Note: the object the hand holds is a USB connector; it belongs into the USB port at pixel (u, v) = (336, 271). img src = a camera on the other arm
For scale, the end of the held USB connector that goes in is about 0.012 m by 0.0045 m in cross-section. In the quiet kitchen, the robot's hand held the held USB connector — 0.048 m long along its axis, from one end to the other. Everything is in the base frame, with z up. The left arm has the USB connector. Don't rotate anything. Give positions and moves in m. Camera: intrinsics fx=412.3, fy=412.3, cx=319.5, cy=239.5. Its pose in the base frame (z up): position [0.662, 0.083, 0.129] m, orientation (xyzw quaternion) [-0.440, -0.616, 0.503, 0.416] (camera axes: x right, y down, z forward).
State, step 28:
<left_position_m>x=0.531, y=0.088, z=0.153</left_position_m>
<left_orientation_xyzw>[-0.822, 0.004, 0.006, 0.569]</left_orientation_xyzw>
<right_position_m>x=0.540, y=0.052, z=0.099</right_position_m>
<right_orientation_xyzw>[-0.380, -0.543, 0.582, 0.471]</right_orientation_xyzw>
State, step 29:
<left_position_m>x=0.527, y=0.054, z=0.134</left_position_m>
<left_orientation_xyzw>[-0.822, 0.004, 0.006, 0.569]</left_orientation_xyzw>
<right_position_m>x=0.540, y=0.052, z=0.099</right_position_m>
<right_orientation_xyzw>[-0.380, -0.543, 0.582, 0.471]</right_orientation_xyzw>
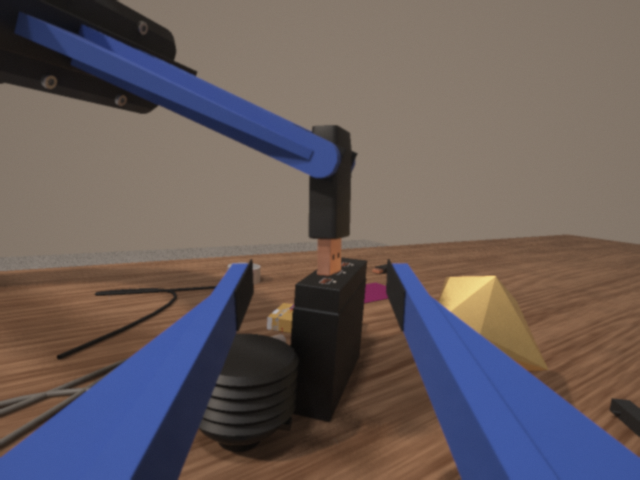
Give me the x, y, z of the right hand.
x=0.540, y=0.052, z=0.099
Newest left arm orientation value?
[-0.822, 0.004, 0.006, 0.569]
